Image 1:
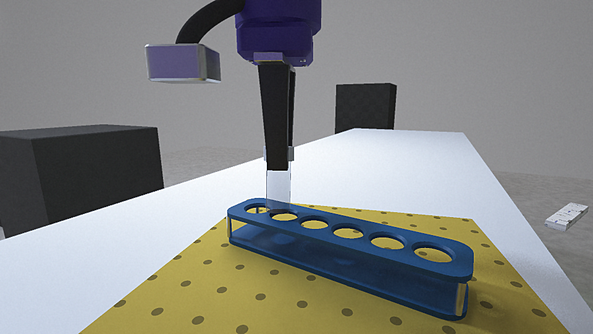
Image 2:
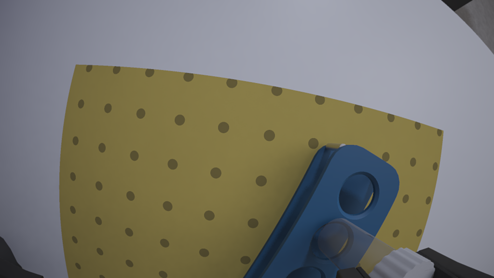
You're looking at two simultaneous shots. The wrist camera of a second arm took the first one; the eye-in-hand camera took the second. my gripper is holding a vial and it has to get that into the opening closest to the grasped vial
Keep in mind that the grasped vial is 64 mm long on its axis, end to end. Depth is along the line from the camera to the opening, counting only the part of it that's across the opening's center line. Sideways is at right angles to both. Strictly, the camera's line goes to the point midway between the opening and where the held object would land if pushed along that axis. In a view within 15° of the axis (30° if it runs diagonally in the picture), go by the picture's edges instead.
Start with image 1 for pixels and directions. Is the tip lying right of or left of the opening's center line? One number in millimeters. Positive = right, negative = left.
-6.3
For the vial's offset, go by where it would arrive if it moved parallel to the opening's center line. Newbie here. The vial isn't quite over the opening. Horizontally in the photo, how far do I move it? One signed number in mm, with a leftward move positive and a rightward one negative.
-6.3 mm
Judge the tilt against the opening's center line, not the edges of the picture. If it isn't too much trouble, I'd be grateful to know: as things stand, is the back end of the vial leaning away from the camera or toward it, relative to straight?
Away
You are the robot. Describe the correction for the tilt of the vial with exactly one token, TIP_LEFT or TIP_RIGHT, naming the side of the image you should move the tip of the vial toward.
TIP_RIGHT
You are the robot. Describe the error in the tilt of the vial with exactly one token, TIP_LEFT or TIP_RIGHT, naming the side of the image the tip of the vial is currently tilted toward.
TIP_LEFT
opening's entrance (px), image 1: (284, 214)
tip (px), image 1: (278, 211)
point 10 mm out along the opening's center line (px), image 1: (284, 204)
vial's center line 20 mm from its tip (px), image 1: (278, 191)
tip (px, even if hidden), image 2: (334, 236)
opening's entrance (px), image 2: (332, 243)
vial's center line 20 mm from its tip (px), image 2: (352, 250)
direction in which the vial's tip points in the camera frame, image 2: [-0.14, -0.01, 0.99]
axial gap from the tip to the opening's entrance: 2.8 mm
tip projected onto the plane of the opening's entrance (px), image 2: (333, 234)
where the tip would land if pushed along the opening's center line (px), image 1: (278, 214)
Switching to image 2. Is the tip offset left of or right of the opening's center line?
right
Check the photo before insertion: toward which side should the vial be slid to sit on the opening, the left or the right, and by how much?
The left, 4.2 mm
